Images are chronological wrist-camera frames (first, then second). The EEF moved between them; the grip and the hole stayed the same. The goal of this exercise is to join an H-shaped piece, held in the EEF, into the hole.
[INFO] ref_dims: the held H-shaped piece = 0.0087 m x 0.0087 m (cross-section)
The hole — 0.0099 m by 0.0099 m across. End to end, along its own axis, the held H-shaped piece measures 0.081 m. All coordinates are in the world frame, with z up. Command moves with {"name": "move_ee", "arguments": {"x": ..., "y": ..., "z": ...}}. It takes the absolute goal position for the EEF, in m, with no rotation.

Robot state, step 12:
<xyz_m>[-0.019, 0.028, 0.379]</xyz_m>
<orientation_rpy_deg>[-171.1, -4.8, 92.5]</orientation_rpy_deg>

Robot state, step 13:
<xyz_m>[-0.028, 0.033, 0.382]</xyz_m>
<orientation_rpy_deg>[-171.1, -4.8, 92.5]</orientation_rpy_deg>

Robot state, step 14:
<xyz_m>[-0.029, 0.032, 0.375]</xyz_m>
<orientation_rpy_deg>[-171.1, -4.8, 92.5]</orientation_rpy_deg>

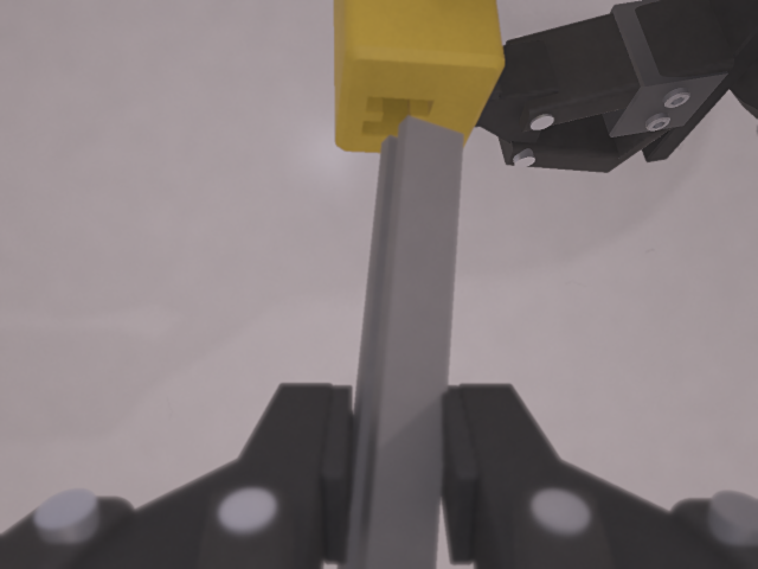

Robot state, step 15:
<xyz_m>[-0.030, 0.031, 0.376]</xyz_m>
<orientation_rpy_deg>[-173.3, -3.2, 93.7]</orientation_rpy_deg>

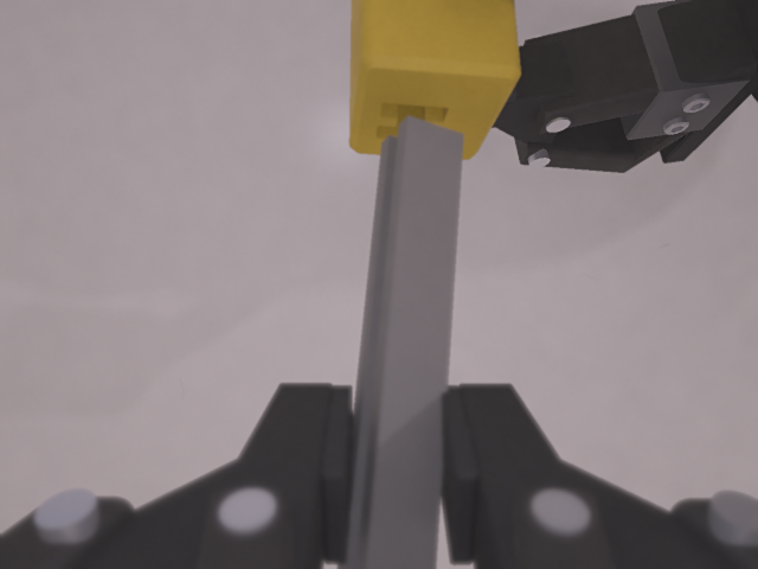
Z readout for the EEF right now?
0.376 m
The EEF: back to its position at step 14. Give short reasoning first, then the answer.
Now at [-0.030, 0.031, 0.376]
Move by [0.001, 0.001, -0.001]
x: -0.030 + 0.001 = -0.029
y: 0.031 + 0.001 = 0.032
z: 0.376 - 0.001 = 0.375
=> {"name": "move_ee", "arguments": {"x": -0.029, "y": 0.032, "z": 0.375}}
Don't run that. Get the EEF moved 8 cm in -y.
{"name": "move_ee", "arguments": {"x": -0.030, "y": -0.049, "z": 0.376}}
